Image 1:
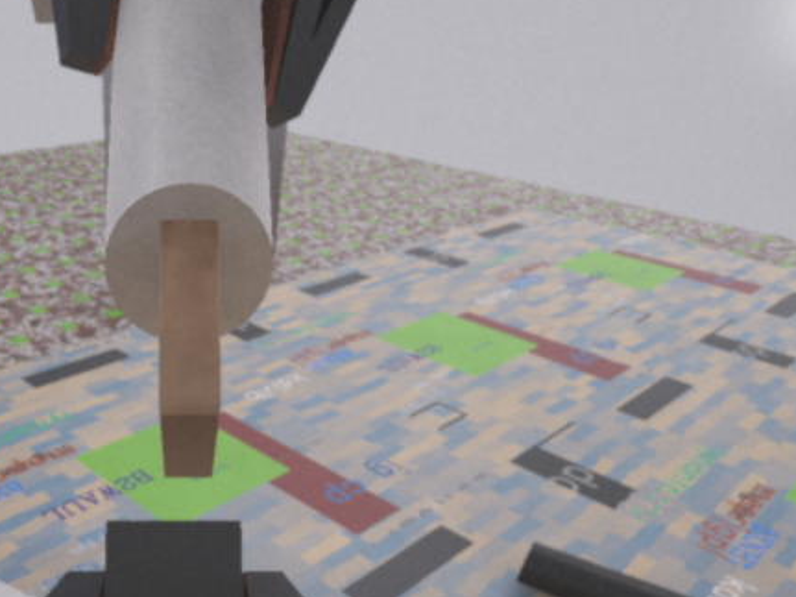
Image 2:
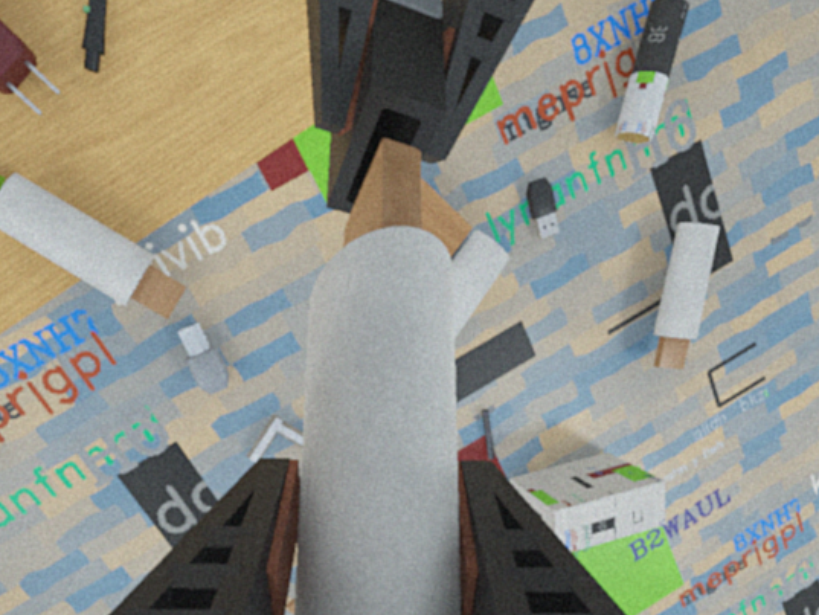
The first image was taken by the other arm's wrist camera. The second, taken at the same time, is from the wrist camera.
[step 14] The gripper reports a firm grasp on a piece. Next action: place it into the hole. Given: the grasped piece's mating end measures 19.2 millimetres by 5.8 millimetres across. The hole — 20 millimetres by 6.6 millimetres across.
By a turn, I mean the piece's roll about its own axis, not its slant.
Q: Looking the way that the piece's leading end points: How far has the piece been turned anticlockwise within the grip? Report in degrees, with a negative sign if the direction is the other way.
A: -19.7
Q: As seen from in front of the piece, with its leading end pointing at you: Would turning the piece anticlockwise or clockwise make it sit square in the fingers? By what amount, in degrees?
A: 19.7 degrees clockwise
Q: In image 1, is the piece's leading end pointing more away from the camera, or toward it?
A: toward
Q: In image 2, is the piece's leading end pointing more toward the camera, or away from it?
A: away
